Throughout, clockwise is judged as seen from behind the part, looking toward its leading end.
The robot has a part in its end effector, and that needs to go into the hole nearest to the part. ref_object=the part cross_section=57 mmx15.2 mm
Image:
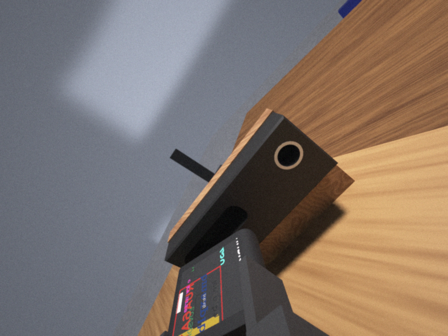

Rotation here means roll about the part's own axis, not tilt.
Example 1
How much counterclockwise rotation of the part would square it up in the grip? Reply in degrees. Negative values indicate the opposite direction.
+12
